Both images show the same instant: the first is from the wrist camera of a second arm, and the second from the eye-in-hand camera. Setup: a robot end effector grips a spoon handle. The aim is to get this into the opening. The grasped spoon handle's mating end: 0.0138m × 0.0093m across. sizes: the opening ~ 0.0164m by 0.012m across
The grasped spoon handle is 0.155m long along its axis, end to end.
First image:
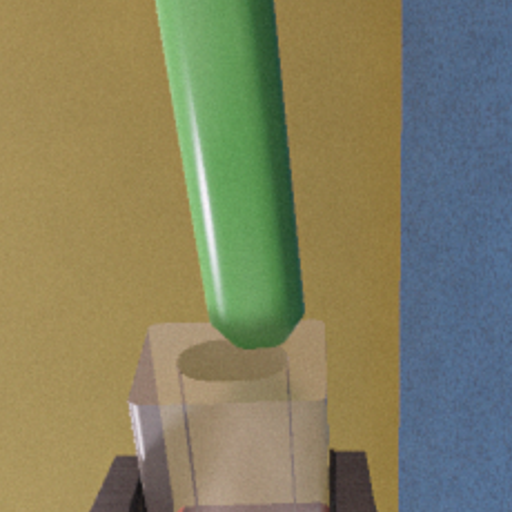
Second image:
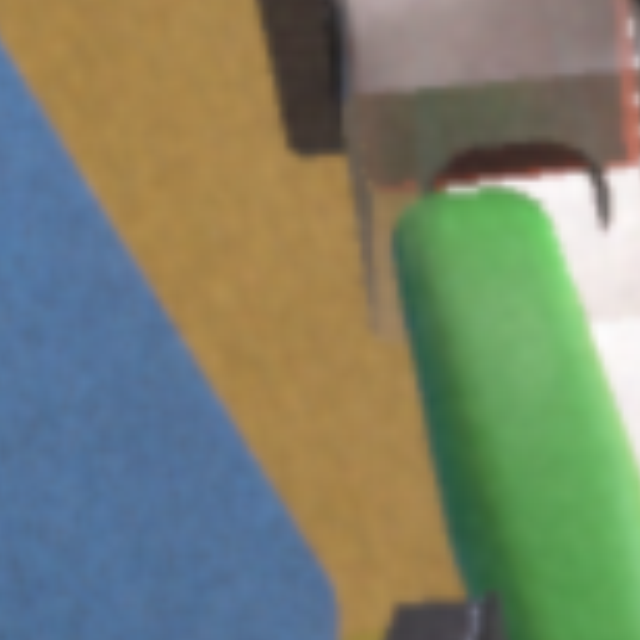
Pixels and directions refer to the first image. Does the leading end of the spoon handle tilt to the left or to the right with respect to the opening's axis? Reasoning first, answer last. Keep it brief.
Leading end at (260, 338)
30 mm back along its center line: (233, 135)
If it were straight, that would be at (245, 133)
The difference has a component of 12.8 px to the left
At about 7.9 px/mm, that's 12.8 / 7.9 = 1.6 mm
Its back end leans asin(1.6 / 30) = 3° that way, so its leading end points to the right
Final answer: Right

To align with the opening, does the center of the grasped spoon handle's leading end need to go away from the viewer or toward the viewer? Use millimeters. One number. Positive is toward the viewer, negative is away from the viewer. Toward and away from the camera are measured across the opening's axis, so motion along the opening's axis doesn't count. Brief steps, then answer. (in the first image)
The first image: leading end at (260, 338), opening at (232, 359)
The second image: leading end at (468, 225), opening at (517, 208)
Let g be the gap along the axis, d the offset away from the first image's camera, and s the offset to the right in the first image
s ≈ 4.3 mm
In the first image it looks 2.7 mm out along the axis: 0.86 g + 0.51 d - 0.01 s = 2.7
In the second image it looks 0.8 mm out along the axis: 0.36 g + 0.93 d + 0.04 s = 0.8
Solving: g = 3.6 mm, d = -0.7 mm
Final answer: -0.7

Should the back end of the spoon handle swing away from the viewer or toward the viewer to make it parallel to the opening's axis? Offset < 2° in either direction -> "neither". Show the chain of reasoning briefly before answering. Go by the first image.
Leading end at (260, 338)
30 mm back along its center line: (233, 135)
If it were straight, that would be at (245, 133)
The difference has a component of 0.9 px toward the viewer
At about 2.53 px/mm, that's 0.9 / 2.53 = 0.4 mm
Its back end leans asin(0.4 / 30) = 1° that way, so its leading end points away from the viewer
Final answer: neither

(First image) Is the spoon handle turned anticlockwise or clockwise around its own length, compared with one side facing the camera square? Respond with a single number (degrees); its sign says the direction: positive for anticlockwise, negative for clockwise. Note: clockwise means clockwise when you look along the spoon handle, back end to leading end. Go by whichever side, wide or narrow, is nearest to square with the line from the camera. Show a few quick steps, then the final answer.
Across its leading end, its midline runs from (232, 340) to (288, 336)
Square to the camera, that would run from (231, 342) to (288, 335)
So it's rolled about 6° clockwise
Final answer: -6
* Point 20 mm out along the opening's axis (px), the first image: (221, 233)
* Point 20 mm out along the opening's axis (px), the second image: (532, 298)
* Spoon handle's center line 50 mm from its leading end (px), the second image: (537, 475)
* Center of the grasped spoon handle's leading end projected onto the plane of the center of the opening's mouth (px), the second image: (466, 209)
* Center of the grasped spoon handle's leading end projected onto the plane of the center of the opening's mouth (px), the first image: (261, 360)

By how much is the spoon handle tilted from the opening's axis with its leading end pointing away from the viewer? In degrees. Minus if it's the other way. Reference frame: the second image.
1
